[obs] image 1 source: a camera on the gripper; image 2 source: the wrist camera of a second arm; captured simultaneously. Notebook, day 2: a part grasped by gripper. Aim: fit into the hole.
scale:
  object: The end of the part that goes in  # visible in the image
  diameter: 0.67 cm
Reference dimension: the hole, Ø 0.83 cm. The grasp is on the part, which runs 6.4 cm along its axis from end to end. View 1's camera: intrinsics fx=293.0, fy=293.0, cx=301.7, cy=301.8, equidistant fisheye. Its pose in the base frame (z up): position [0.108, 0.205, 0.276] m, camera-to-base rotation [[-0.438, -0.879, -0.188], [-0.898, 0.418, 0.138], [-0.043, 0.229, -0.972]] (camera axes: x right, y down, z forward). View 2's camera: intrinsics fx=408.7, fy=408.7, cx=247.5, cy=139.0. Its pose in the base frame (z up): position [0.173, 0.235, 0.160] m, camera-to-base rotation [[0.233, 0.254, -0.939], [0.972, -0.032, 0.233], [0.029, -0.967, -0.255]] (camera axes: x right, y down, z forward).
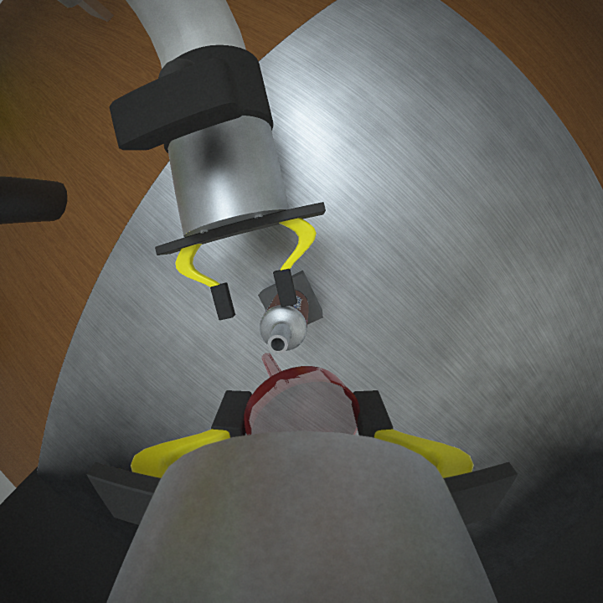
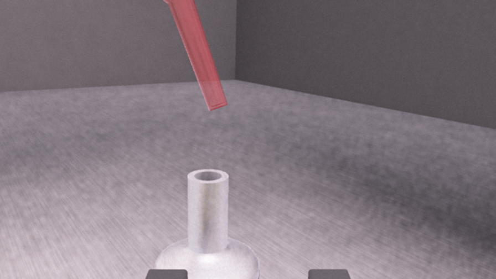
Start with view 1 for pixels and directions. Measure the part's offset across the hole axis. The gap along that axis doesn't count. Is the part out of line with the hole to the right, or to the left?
left
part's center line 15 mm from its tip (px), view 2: (200, 55)
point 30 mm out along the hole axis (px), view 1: (270, 366)
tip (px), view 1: (266, 357)
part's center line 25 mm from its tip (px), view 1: (278, 379)

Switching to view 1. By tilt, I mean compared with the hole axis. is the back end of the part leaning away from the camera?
no

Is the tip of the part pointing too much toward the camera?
No
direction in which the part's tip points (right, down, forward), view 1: [-0.32, -0.22, 0.92]
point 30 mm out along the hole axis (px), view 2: (208, 72)
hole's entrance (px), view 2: (208, 175)
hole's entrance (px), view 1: (277, 344)
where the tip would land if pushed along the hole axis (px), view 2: (217, 177)
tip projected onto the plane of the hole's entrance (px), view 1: (272, 343)
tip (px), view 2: (218, 107)

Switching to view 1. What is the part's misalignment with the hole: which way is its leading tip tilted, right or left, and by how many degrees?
Left, 20 degrees
